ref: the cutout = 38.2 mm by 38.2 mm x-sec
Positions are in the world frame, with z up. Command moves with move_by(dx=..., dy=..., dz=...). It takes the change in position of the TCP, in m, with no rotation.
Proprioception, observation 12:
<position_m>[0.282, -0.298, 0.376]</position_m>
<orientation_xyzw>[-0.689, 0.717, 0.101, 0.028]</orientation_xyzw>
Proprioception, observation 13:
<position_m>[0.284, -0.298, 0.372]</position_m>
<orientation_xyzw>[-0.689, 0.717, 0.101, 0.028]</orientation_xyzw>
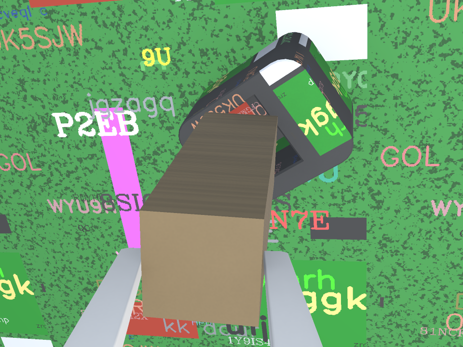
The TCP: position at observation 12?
[0.282, -0.298, 0.376]
